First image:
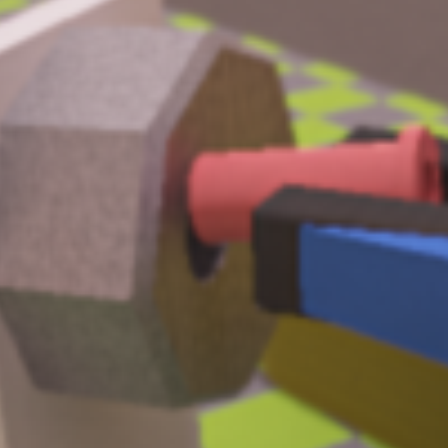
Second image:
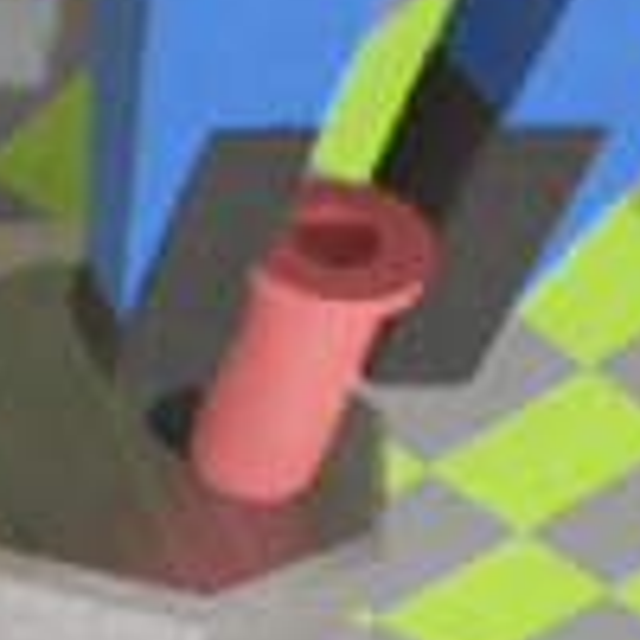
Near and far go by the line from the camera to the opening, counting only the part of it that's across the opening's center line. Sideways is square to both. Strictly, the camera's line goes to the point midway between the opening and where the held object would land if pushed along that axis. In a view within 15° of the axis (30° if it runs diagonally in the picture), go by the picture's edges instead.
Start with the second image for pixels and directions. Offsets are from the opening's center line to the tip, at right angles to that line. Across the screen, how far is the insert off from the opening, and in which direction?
4 mm to the right
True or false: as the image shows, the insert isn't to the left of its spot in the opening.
True
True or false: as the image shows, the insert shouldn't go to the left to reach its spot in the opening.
False
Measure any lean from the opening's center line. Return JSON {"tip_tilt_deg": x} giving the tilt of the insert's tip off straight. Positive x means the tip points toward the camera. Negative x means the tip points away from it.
{"tip_tilt_deg": -8}
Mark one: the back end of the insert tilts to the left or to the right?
left
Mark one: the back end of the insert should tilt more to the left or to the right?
right
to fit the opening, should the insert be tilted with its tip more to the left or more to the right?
left
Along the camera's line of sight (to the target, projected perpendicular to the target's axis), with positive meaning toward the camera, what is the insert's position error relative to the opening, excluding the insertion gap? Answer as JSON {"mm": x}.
{"mm": 3}
